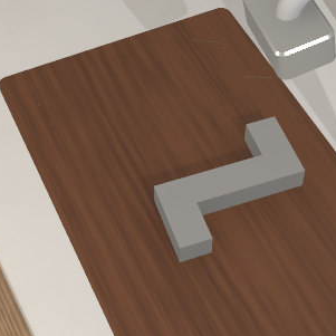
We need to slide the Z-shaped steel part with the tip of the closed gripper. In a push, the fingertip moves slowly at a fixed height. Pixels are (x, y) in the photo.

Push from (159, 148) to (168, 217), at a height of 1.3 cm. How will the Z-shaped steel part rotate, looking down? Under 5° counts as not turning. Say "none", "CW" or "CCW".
CCW
